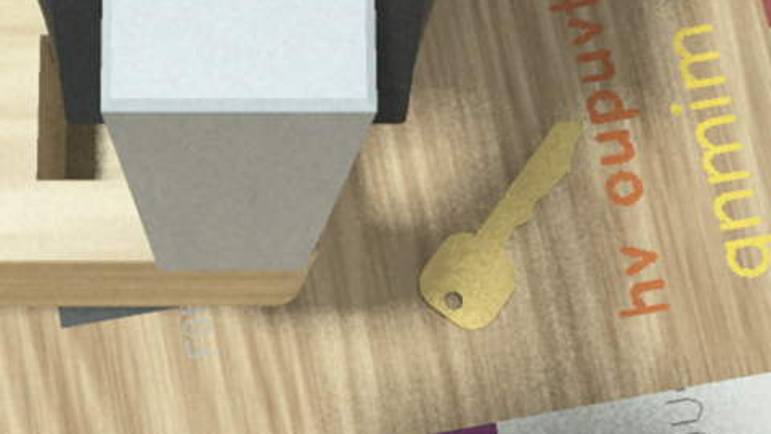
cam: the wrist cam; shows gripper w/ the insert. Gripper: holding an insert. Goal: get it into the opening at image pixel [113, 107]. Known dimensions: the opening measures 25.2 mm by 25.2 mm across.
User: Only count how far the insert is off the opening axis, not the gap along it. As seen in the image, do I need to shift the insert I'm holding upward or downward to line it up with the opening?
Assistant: upward

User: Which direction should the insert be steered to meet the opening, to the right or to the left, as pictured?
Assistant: It should be steered to the left.
